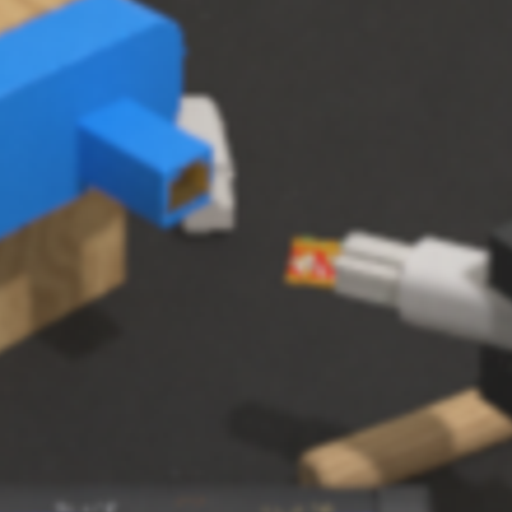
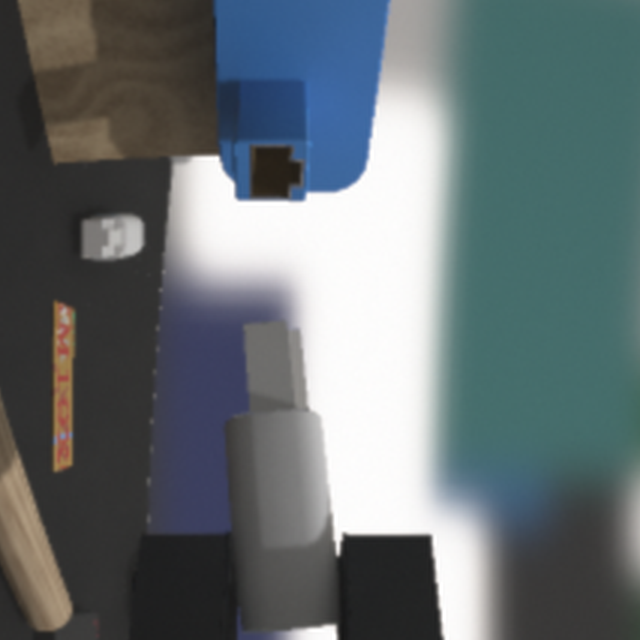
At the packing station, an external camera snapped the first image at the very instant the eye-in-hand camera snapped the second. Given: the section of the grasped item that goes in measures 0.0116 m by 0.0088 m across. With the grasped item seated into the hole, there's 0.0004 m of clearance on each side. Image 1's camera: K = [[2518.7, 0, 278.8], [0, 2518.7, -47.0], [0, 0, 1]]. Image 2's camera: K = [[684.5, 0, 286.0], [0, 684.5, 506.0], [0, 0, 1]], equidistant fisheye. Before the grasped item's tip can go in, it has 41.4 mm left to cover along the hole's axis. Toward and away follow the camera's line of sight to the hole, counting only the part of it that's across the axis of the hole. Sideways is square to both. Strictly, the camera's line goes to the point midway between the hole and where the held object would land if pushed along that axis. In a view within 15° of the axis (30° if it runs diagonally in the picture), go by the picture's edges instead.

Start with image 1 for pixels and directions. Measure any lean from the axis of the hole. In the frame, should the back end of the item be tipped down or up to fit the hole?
down

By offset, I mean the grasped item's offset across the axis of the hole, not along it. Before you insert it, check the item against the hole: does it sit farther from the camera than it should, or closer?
Farther

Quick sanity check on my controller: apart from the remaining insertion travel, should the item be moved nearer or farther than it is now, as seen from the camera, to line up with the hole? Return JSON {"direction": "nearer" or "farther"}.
{"direction": "nearer"}

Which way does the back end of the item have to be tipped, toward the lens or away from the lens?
Toward the lens

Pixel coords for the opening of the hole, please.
(189, 187)

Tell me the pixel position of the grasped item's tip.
(346, 262)

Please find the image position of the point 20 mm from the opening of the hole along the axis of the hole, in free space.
(257, 226)

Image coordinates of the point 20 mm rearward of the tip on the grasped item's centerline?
(436, 285)

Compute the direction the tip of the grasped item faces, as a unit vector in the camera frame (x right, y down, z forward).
[-0.88, -0.17, 0.44]

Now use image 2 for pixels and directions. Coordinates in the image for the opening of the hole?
(271, 172)

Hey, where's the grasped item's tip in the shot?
(265, 338)

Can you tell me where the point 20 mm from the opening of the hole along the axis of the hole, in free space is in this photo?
(268, 235)

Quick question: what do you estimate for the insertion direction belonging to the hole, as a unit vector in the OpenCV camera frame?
[0.00, -0.89, 0.46]

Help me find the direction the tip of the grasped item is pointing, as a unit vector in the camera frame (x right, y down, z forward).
[-0.09, -0.97, 0.22]

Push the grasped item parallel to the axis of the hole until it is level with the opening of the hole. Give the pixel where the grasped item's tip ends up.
(270, 187)

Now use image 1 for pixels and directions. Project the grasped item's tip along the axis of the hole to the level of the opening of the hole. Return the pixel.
(201, 180)

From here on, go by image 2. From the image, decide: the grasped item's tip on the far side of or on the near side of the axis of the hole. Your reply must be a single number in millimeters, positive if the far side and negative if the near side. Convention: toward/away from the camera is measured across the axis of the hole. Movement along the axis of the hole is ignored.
4

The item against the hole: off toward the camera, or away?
away
